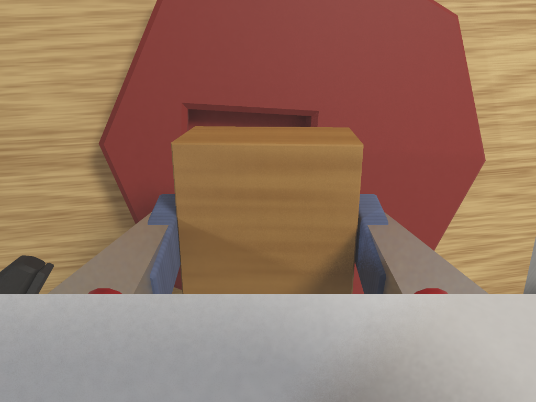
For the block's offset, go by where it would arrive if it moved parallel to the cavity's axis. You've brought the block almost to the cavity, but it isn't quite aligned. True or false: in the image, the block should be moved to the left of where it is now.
True
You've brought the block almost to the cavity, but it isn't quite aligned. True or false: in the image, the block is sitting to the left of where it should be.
False
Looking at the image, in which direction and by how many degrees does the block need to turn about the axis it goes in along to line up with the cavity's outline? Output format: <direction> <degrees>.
clockwise 3.7
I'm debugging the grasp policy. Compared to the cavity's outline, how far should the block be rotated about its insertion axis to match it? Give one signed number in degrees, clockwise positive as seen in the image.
3.7°
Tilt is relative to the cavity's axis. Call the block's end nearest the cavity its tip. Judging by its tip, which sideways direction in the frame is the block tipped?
Right
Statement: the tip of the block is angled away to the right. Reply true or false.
true
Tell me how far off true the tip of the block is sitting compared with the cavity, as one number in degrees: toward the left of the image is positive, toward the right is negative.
-11.3°
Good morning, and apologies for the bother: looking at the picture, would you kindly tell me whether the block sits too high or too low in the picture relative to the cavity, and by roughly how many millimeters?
Too high, by 0.7 mm
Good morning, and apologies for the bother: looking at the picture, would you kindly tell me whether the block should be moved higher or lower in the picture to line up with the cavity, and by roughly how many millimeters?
Lower, by 0.7 mm
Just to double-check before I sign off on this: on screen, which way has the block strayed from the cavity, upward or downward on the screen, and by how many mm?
Upward, 0.7 mm
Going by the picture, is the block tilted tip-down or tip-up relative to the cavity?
tip-up
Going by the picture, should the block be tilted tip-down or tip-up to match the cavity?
tip-down
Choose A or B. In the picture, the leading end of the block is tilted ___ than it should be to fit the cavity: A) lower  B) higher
B
